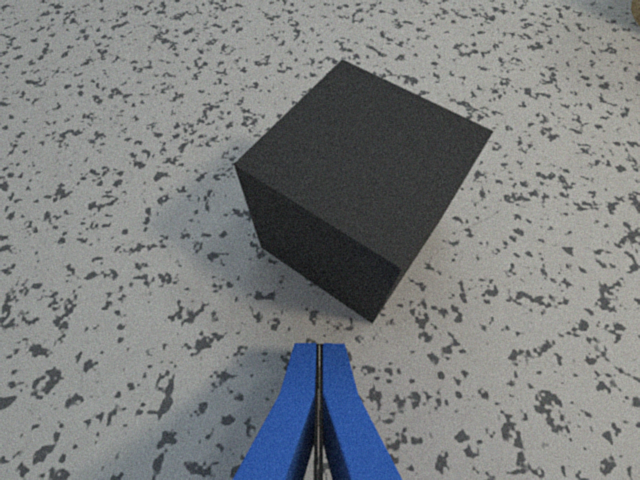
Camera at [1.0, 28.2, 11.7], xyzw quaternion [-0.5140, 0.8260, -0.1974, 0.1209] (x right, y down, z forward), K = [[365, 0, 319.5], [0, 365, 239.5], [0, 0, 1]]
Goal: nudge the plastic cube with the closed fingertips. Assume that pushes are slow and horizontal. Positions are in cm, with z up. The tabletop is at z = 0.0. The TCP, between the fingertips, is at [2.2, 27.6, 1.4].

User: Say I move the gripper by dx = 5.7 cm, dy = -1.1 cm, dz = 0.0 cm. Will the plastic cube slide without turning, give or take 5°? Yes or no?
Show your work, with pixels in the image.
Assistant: The push goes from [319, 365] to [274, 193].
In the image, it goes mostly up.
The center of mass is at [358, 198]. Projected to the push's height, it's at [355, 215].
The push's line passes left of the center of mass.
Pushing up, left of the center of mass, turns it clockwise.
Answer: No
